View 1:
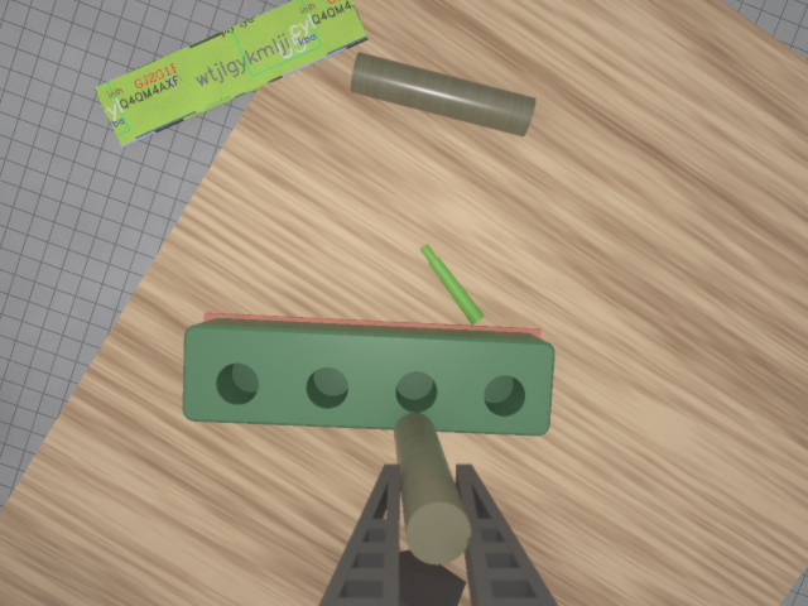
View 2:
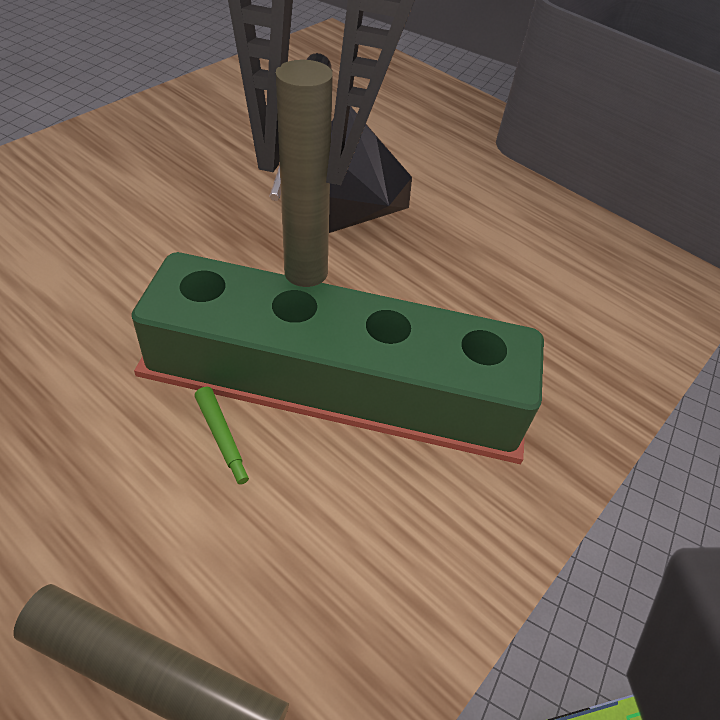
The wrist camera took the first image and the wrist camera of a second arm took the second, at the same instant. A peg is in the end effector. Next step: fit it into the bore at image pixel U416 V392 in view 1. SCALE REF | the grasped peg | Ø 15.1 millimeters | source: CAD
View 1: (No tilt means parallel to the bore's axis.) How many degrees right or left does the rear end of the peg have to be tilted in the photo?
2° left.
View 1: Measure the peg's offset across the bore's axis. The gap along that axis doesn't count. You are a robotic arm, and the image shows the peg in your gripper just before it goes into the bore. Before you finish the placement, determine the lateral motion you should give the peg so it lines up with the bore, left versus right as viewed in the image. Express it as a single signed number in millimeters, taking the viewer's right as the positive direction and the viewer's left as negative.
+3.1 mm
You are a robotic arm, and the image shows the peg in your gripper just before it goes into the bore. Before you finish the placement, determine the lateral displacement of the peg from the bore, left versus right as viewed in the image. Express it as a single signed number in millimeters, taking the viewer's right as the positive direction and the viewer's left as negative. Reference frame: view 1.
-3.1 mm
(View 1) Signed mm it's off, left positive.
3.1 mm
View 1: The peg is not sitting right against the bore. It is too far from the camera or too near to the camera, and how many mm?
Too far from the camera, by 14.0 mm.
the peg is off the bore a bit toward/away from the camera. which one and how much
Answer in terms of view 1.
away, 14.0 mm
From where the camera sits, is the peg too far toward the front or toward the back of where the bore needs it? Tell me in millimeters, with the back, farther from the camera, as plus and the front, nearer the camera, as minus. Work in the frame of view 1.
+14.0 mm
